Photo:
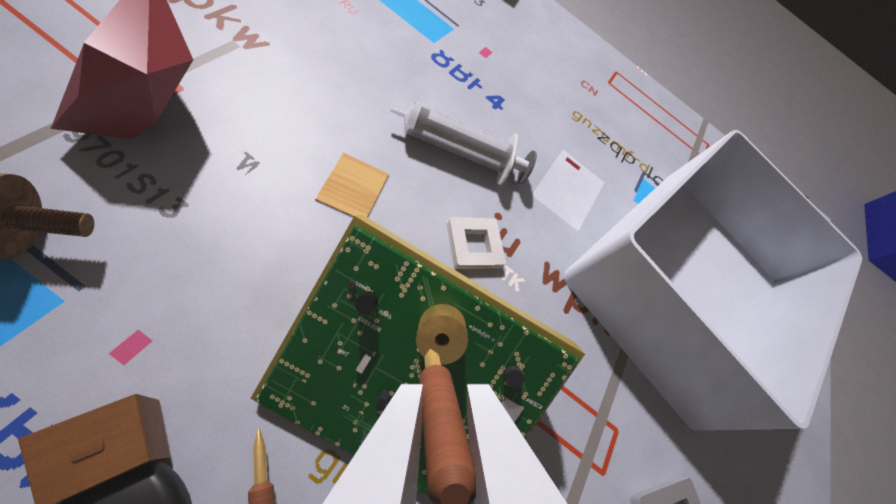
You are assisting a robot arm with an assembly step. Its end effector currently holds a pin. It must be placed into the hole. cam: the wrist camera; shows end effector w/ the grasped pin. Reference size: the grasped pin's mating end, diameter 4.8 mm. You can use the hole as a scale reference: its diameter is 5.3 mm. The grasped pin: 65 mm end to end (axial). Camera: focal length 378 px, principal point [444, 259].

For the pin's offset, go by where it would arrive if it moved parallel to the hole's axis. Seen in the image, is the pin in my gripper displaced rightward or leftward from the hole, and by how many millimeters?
Leftward, 4 mm
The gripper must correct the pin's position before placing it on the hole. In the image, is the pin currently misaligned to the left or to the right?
To the left
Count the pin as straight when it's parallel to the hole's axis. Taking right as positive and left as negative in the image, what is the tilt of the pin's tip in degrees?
-6°
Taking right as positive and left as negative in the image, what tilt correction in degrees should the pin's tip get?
6°
